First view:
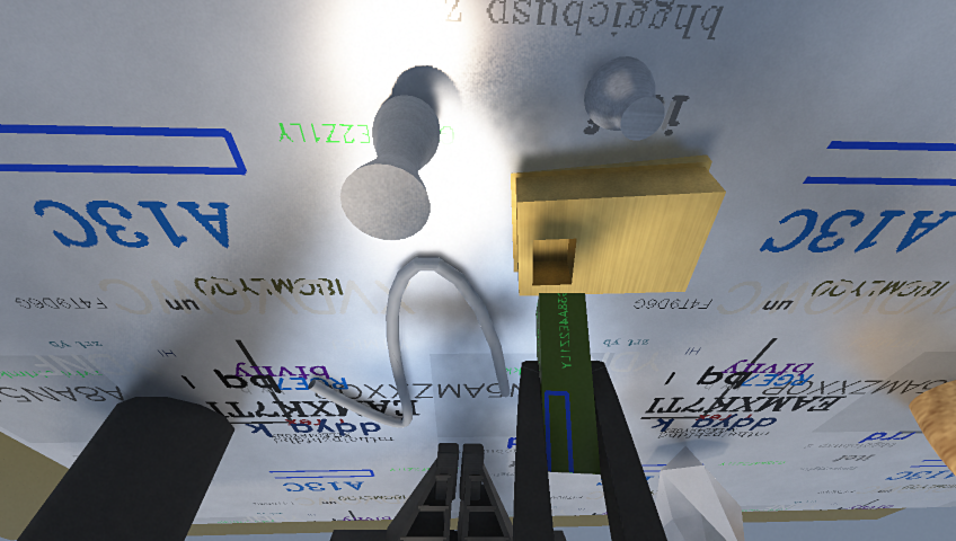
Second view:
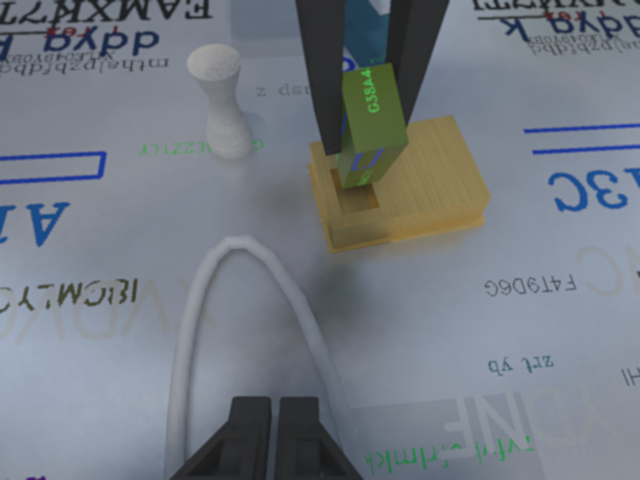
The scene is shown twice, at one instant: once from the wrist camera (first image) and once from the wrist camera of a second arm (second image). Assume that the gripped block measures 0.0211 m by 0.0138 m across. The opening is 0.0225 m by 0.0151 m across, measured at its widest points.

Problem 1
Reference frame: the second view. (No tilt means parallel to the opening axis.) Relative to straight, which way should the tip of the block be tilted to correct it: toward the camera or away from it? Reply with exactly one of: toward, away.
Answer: toward
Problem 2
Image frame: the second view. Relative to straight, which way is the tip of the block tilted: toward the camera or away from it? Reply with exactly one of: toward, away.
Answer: away
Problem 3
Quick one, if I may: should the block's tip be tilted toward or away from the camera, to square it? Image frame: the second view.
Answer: Toward
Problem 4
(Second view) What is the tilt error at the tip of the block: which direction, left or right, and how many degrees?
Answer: Left, 5°
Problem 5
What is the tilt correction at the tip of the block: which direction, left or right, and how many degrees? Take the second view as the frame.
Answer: Right, 5°
